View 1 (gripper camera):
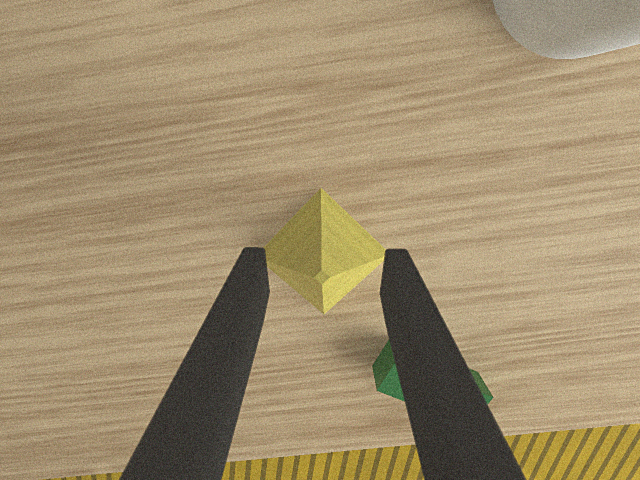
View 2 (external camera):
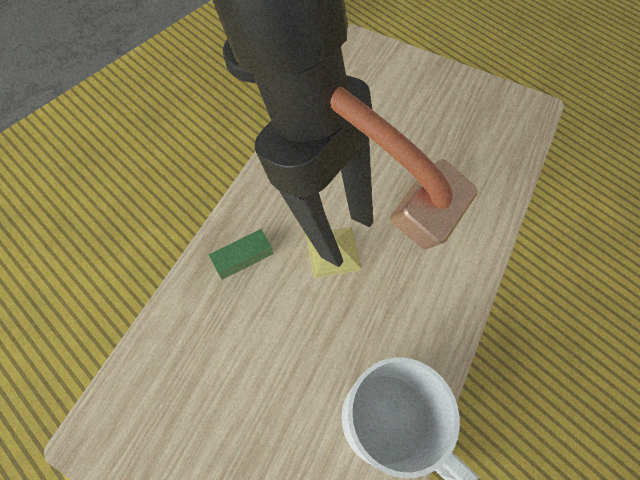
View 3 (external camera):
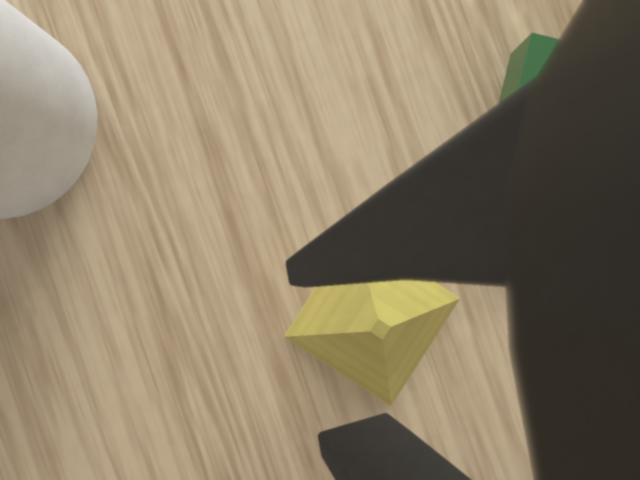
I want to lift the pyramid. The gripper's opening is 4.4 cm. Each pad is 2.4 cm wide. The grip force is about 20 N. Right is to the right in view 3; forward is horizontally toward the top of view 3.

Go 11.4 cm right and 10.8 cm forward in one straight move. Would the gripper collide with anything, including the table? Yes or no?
No
